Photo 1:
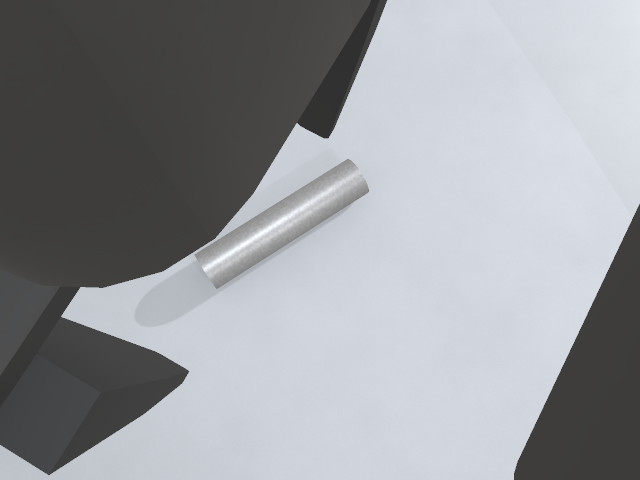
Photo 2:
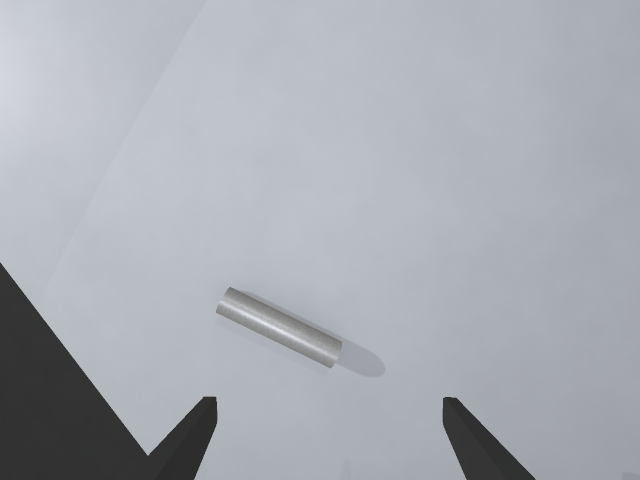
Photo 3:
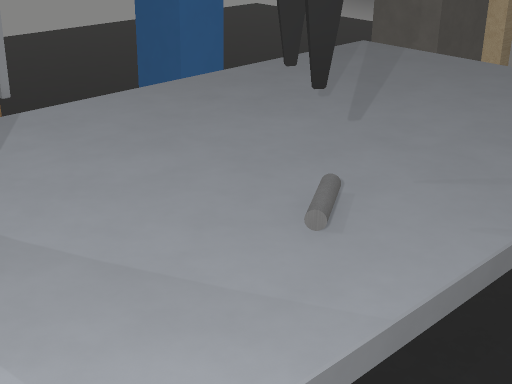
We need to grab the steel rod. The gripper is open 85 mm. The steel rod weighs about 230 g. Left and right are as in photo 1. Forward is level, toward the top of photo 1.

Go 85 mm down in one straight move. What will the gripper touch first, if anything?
Nothing
